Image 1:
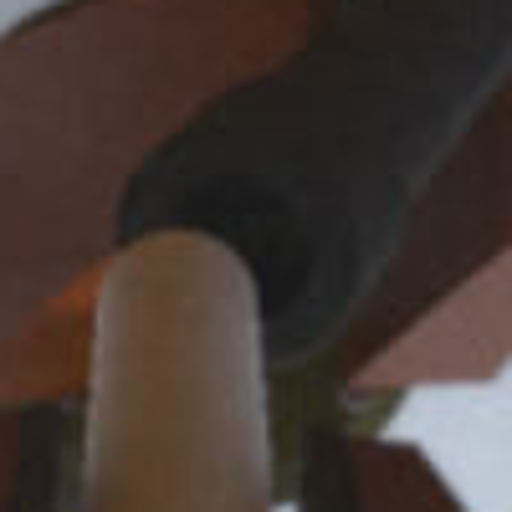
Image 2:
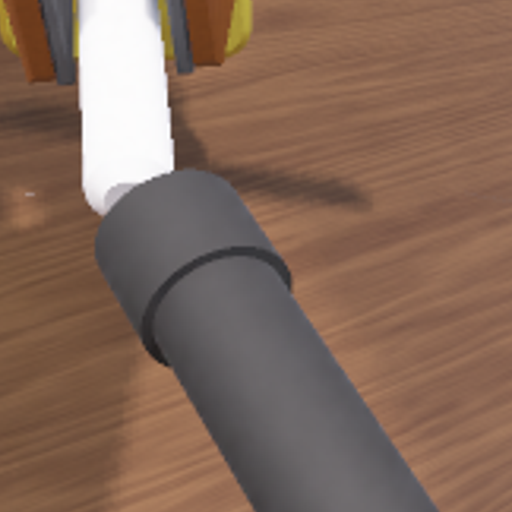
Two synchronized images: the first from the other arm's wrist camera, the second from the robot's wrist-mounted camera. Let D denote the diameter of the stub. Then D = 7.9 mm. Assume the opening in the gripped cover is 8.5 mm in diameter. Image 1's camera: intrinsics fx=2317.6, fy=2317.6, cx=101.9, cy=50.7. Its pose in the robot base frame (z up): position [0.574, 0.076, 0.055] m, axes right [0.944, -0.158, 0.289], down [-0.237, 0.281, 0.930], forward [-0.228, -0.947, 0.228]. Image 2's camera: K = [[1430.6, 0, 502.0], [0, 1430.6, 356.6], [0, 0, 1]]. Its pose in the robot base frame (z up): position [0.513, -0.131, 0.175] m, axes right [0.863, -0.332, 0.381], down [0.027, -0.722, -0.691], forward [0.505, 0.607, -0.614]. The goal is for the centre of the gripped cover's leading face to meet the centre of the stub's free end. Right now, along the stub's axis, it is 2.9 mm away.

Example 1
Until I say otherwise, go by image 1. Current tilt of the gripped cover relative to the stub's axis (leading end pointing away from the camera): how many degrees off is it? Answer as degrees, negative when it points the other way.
-2
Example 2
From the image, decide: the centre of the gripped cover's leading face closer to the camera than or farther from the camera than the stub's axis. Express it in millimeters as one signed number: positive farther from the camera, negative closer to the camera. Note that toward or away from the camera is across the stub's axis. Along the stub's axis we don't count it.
-1
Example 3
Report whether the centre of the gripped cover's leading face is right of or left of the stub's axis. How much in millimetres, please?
3 mm right
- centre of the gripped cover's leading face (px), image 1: (234, 251)
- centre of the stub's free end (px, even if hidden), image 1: (177, 290)
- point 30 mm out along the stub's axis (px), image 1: (177, 107)
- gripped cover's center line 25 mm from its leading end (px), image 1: (355, 119)
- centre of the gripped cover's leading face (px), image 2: (168, 230)
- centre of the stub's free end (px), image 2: (131, 201)
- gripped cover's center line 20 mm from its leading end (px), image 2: (265, 383)
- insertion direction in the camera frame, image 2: [-0.21, -0.74, 0.64]
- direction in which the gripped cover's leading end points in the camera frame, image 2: [-0.51, -0.66, 0.55]
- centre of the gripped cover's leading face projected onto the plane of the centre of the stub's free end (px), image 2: (166, 208)
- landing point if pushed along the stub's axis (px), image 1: (235, 271)
